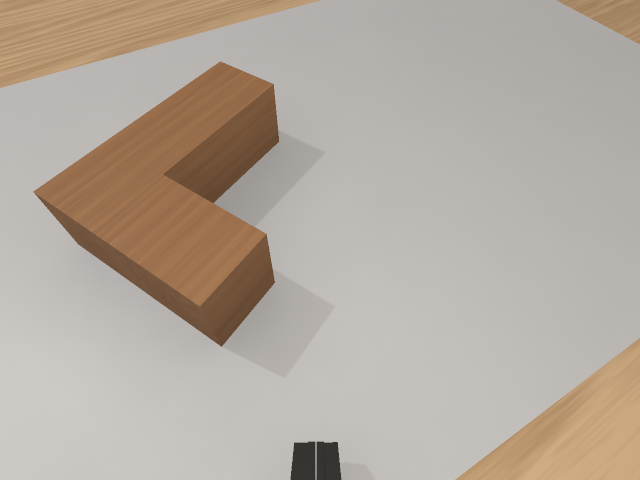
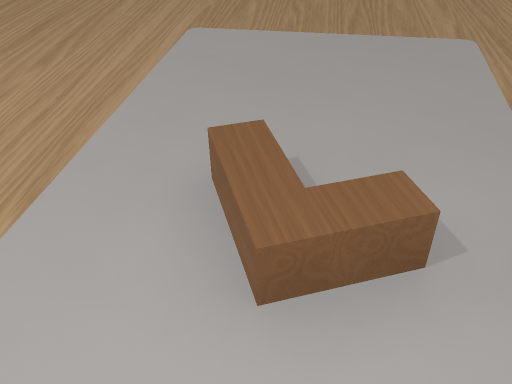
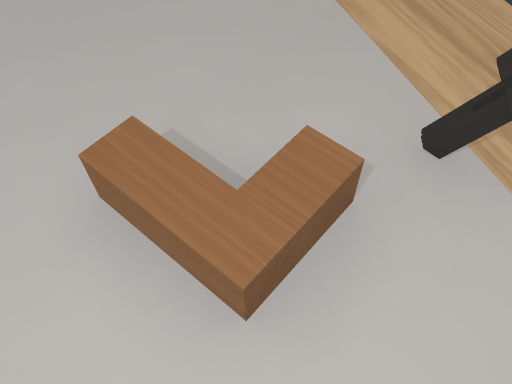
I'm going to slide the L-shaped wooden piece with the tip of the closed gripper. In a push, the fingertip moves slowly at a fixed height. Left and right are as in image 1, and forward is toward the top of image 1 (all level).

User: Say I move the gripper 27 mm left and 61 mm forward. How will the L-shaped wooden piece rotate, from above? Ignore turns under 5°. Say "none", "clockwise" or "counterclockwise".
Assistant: none
